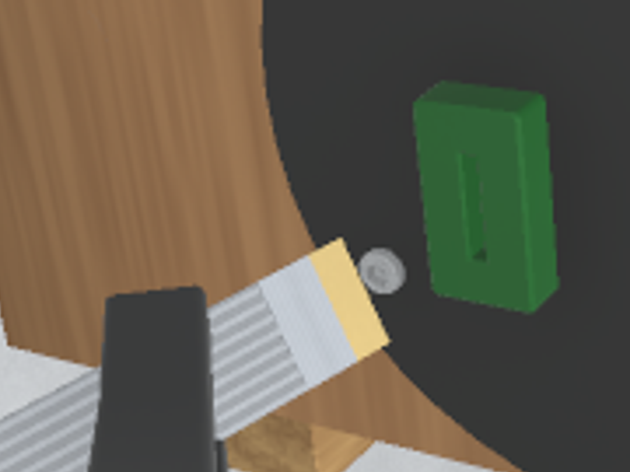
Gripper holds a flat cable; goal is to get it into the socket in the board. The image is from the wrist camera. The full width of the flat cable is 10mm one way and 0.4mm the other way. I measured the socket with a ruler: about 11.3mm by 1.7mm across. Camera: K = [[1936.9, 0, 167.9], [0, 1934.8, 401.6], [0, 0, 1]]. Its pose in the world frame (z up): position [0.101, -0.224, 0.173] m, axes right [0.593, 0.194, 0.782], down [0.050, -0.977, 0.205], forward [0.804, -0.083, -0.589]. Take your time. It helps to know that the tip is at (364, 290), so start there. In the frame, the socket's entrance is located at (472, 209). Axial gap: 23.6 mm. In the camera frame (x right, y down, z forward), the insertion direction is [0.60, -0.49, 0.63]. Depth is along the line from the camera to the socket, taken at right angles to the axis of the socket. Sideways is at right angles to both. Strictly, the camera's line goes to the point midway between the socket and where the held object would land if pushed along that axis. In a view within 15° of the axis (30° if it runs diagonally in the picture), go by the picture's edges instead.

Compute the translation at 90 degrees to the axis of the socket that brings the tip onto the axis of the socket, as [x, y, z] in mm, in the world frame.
[2.2, -3.4, -3.3]

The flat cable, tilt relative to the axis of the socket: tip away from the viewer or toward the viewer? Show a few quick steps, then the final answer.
Tip at (364, 290)
30 mm back along its center line: (99, 438)
If it were straight, that would be at (153, 469)
The difference has a component of 26.5 px away from the viewer
At about 7.73 px/mm, that's 26.5 / 7.73 = 3.4 mm
Its rear end leans asin(3.4 / 30) = 7° that way, so its tip points toward the viewer
=> toward

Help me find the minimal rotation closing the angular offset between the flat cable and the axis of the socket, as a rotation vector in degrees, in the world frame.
[-6, 9, 2]

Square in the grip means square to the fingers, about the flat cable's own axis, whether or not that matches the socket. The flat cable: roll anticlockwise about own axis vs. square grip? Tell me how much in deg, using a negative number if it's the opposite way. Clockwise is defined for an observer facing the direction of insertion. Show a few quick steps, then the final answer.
Across its tip, its midline runs from (339, 238) to (388, 342)
Square in the fingers, that would run from (359, 238) to (368, 341)
So it's rolled about 29° anticlockwise
=> 29

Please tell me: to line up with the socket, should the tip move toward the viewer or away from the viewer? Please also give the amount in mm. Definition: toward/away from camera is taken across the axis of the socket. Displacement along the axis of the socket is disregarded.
5.2 mm away

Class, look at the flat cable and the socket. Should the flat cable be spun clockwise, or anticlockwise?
clockwise

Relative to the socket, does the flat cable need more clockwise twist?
Yes.
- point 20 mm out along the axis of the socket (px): (360, 305)
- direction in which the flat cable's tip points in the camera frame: [0.74, -0.42, 0.52]
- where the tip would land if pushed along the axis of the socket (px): (499, 175)
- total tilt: 11 degrees
